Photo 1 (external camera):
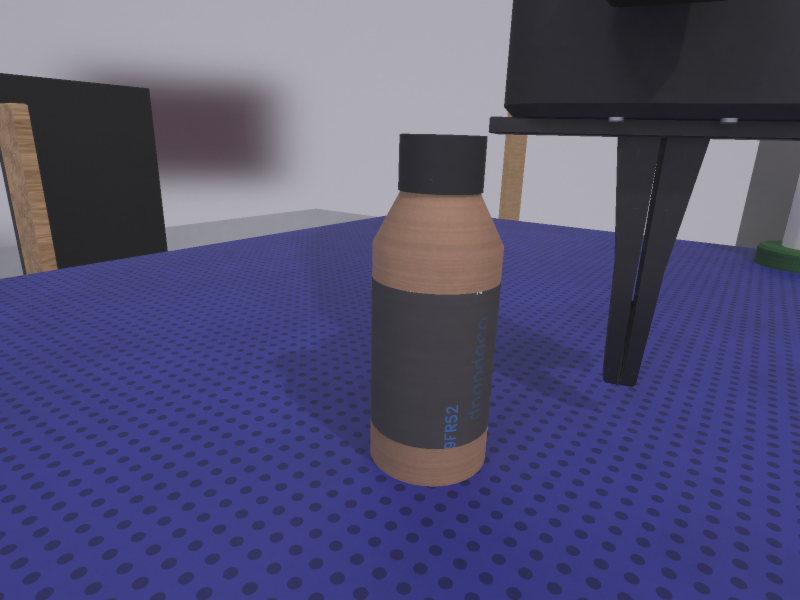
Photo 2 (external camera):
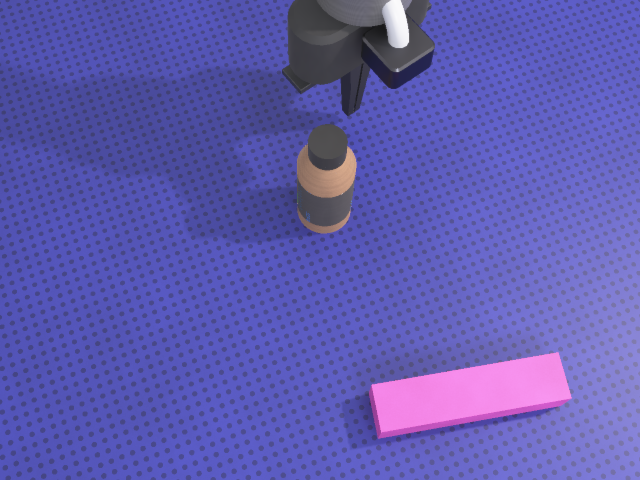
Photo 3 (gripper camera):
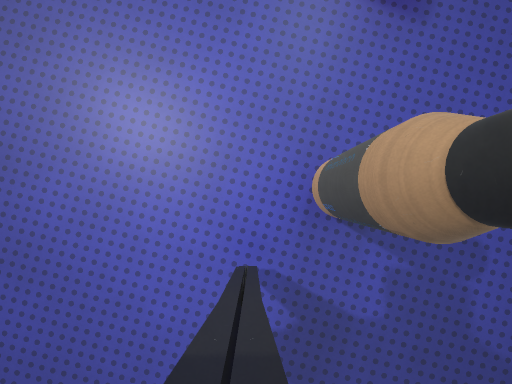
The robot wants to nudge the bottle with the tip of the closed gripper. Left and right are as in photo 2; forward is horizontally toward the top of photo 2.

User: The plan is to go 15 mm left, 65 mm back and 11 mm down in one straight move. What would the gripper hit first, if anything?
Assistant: The bottle
